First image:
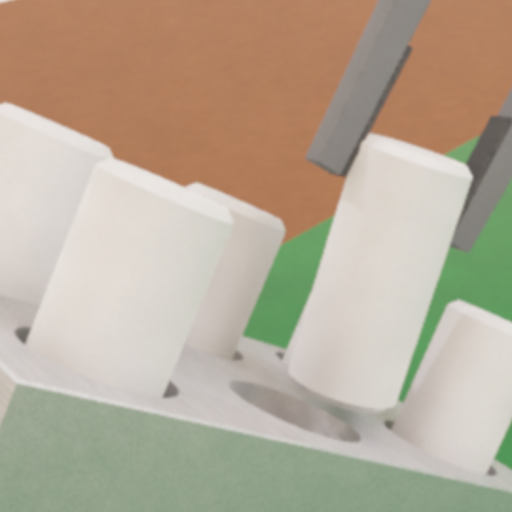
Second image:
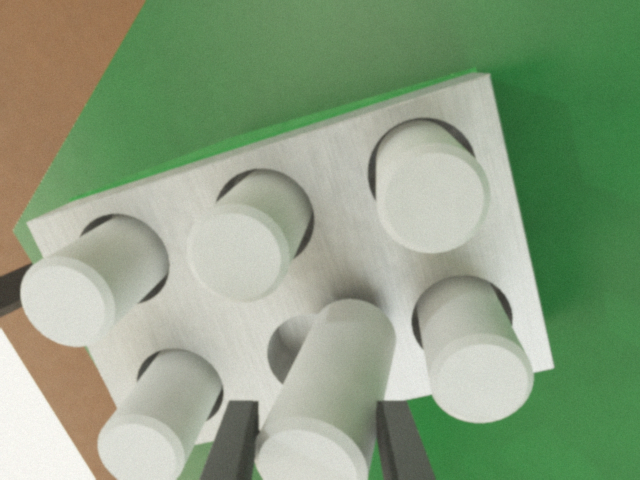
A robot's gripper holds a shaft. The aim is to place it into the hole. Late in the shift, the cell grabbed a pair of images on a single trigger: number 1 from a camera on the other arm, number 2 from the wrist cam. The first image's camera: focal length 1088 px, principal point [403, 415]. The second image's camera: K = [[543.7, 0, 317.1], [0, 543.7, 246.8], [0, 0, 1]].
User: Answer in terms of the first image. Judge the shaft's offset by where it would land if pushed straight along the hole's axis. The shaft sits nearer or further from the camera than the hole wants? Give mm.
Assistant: Further, 17 mm.

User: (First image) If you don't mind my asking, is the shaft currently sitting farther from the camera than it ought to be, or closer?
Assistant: farther

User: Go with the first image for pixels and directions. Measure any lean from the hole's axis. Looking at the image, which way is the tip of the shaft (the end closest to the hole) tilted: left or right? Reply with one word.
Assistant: right

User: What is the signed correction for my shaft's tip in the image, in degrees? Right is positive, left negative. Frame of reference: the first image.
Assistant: -6°

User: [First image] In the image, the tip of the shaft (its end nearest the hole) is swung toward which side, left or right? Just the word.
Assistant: right

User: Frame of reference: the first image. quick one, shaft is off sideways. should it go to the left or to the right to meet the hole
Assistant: to the left

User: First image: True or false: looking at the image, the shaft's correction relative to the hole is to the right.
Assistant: False

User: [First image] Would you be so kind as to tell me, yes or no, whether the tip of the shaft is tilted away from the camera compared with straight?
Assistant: Yes

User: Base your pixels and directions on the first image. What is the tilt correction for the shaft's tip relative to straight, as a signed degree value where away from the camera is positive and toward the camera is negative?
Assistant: -7°

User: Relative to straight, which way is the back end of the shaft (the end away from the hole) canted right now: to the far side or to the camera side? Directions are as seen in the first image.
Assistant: Camera side
